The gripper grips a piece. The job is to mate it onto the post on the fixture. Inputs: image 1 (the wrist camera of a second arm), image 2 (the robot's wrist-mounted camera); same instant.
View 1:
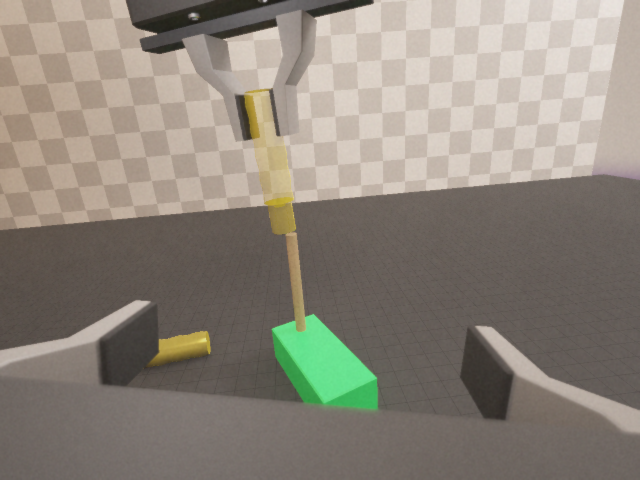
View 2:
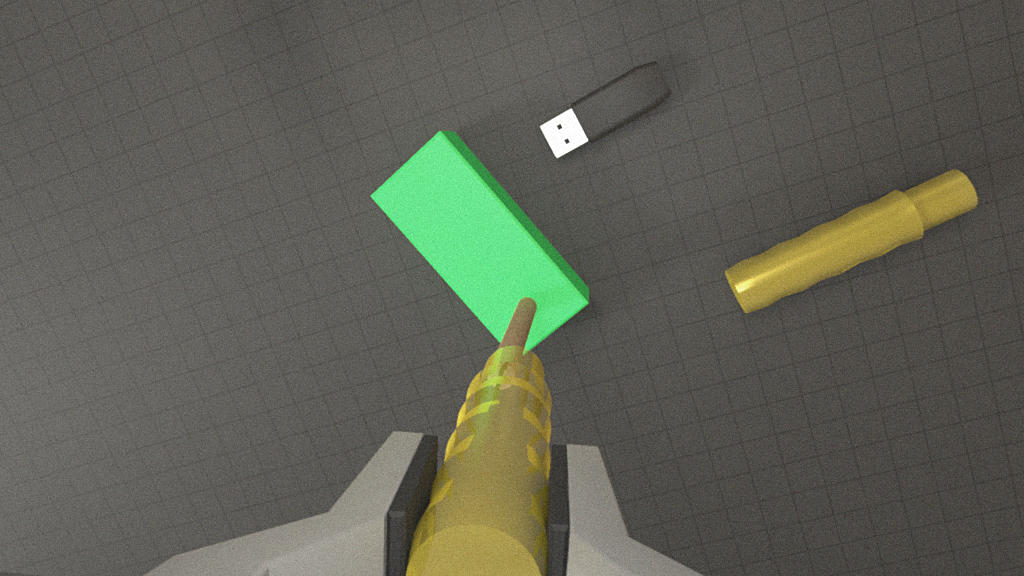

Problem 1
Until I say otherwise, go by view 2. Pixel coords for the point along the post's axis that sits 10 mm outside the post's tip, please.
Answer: (495, 392)

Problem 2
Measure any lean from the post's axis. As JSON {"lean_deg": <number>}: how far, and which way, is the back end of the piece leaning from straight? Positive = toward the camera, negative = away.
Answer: {"lean_deg": 2.4}

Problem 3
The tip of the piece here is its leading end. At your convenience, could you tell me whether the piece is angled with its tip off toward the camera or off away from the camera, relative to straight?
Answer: Away

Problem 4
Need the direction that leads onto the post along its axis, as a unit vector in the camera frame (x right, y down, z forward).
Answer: [0.11, -0.22, 0.97]

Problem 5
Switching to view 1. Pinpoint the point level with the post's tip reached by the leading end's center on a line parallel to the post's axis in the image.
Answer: (284, 235)

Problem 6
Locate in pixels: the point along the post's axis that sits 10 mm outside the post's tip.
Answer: (289, 217)

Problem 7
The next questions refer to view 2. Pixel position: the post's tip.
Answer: (501, 376)

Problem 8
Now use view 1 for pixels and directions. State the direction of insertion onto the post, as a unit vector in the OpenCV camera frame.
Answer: [0.07, 0.94, 0.32]

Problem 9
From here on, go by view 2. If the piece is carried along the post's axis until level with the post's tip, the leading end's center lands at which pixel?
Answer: (515, 370)

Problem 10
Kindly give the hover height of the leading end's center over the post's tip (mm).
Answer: 3

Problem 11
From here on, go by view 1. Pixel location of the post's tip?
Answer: (291, 234)

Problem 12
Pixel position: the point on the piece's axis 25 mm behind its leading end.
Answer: (276, 188)

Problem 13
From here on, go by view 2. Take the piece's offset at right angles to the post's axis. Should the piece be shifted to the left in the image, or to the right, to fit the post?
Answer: It should be shifted to the left.

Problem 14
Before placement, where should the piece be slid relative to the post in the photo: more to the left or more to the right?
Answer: It should be slid more to the left.

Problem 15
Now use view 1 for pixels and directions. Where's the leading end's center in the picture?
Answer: (284, 230)

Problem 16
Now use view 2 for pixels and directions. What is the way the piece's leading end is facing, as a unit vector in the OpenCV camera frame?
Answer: [0.06, -0.19, 0.98]

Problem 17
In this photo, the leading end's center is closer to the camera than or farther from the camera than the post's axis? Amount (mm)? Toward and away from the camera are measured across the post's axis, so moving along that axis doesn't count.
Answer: 3 mm closer

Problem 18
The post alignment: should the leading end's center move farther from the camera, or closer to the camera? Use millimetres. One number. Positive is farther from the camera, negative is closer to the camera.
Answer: 3

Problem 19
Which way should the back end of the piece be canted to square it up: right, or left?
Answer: It should be canted left.

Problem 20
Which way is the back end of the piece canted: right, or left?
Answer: It's canted right.

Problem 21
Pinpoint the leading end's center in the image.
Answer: (514, 374)
